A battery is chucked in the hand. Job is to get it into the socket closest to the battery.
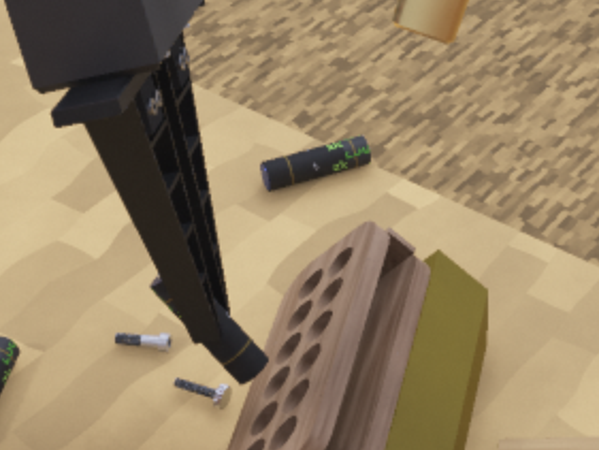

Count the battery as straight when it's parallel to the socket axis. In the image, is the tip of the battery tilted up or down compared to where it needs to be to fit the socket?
down

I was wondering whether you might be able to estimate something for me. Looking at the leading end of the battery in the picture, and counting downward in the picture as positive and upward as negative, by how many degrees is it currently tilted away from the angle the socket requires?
+9.9°

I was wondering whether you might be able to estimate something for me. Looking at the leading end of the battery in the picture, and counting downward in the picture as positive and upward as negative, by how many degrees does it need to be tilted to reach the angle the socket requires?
-9.9°

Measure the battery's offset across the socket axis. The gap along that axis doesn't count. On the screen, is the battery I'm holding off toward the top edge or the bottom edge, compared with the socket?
bottom
